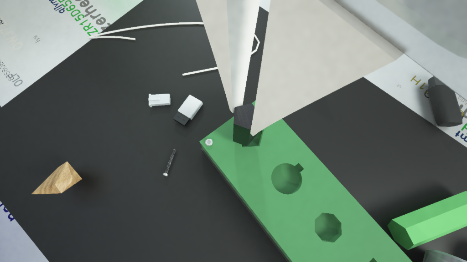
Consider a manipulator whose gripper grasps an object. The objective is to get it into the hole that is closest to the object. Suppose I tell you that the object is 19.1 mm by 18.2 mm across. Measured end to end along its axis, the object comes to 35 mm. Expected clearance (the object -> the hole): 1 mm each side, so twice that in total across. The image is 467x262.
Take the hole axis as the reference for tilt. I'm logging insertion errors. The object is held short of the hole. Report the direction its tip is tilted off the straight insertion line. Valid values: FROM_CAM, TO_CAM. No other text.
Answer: TO_CAM

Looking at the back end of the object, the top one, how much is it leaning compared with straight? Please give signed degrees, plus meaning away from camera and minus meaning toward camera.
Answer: +3.3°

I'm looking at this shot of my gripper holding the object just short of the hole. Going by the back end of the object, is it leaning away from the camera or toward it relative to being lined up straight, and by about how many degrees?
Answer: Away from the camera, 3.3°

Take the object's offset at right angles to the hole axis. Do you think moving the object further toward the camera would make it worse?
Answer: Yes

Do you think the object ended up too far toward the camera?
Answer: Yes

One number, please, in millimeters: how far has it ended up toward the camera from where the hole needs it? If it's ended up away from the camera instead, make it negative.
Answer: +3 mm

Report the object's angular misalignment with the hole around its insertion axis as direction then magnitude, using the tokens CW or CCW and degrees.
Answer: CW 23.7

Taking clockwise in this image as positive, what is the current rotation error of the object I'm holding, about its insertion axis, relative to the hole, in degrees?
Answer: +23.7°

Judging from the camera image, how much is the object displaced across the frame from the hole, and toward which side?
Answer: 5 mm toward the left

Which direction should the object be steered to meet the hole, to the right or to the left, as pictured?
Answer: It should be steered to the right.

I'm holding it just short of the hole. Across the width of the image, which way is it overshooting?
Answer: To the left.
